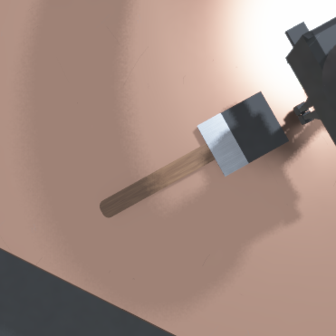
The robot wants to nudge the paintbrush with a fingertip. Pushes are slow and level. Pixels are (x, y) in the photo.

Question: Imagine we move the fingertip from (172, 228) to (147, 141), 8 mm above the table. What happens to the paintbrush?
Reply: It slides, and turns clockwise by about 30° (seen from above).
